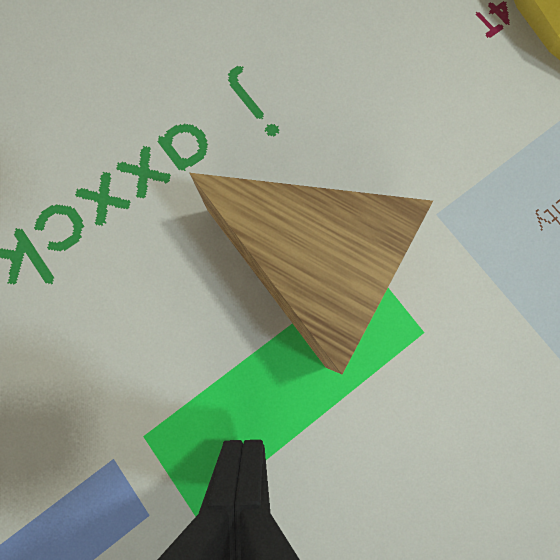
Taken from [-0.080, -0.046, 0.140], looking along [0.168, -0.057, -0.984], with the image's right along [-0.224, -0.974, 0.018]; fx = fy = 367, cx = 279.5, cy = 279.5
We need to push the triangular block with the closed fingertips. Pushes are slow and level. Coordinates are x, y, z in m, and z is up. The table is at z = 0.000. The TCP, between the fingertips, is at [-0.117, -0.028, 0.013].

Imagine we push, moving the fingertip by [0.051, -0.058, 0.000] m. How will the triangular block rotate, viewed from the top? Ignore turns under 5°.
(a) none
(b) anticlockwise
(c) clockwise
b

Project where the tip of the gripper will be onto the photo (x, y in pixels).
[375, 282]

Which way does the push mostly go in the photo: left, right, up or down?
up

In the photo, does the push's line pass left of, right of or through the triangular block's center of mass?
Right of it
